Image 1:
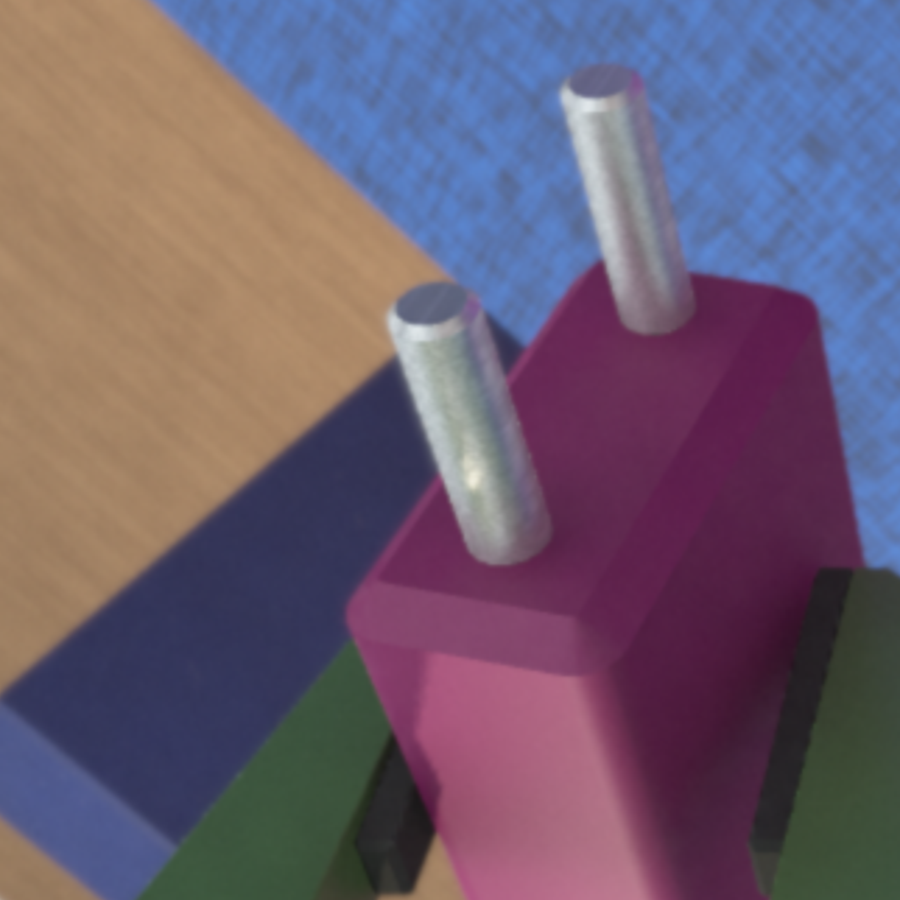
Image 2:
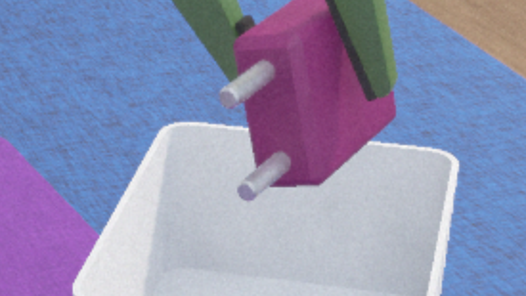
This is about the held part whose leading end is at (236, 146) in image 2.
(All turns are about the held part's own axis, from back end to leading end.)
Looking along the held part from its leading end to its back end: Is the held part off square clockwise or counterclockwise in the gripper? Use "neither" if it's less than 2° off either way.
Clockwise

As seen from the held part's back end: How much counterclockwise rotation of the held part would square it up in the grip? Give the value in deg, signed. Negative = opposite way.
-12.6

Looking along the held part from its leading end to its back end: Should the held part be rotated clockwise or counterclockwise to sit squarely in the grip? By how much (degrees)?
Counterclockwise, 12.6°

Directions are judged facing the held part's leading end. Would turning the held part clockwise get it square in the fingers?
No
